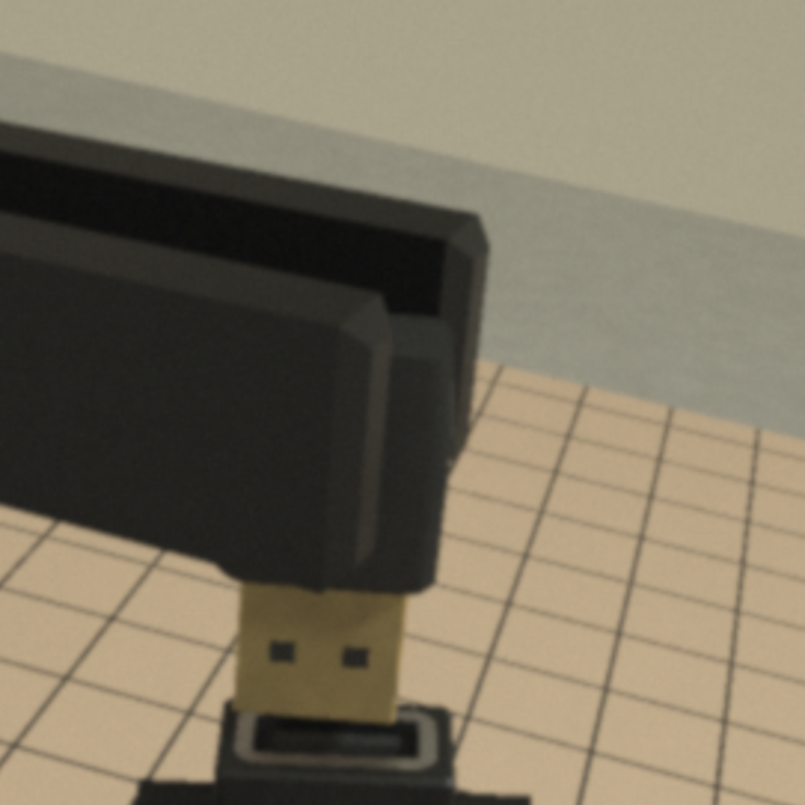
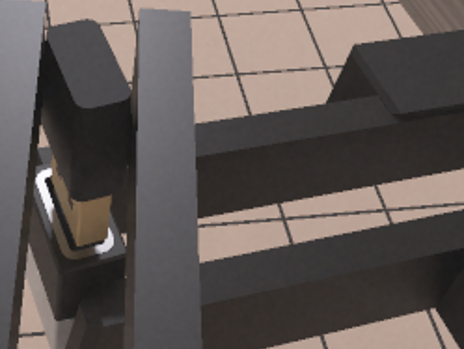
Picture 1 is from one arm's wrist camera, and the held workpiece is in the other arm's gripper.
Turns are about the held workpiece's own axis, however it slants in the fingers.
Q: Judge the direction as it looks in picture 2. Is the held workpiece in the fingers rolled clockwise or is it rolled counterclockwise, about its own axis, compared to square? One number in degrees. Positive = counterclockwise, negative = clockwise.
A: +22

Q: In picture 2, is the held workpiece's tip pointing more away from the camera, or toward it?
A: Away
